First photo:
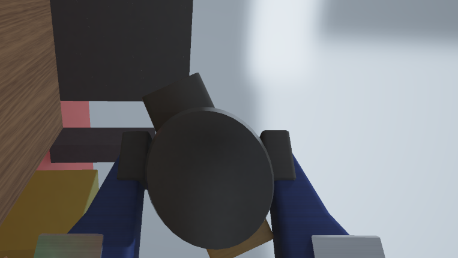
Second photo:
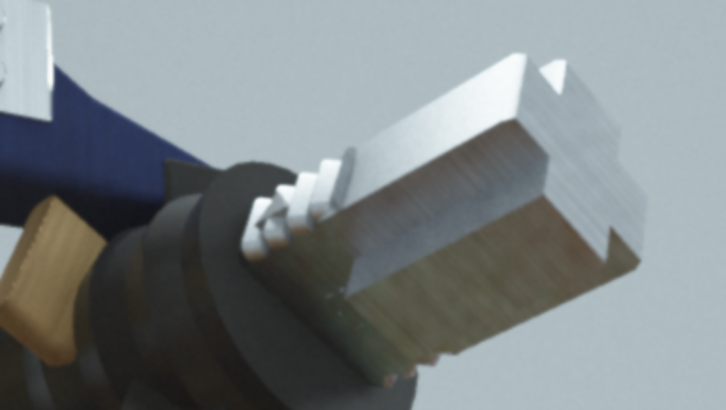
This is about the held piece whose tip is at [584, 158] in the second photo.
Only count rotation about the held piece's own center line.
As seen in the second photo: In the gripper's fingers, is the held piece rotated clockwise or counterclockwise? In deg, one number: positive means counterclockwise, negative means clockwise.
-23.8
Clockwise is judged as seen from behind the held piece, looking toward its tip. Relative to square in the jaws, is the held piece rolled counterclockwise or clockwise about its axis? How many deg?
counterclockwise, 23.8 degrees
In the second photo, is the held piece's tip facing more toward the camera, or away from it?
toward
